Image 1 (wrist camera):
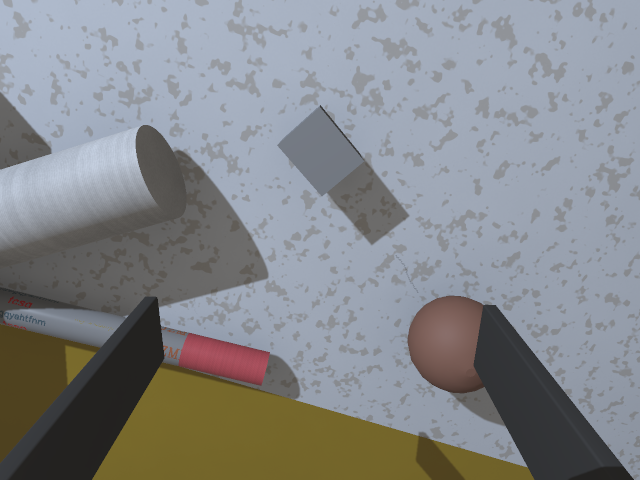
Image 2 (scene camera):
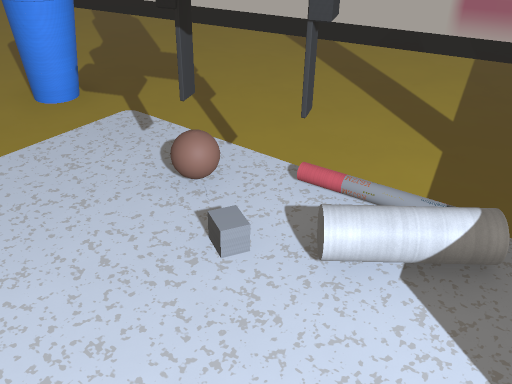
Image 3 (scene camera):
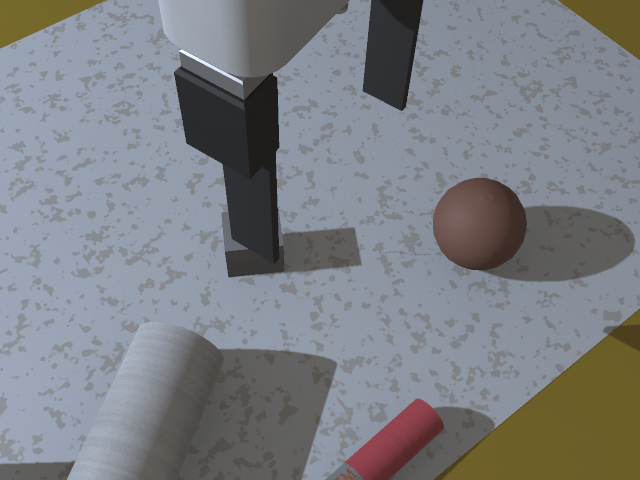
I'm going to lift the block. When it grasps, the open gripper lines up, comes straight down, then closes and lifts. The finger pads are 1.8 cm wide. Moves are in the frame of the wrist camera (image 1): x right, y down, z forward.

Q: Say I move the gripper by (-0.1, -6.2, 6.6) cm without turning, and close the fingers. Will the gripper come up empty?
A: No
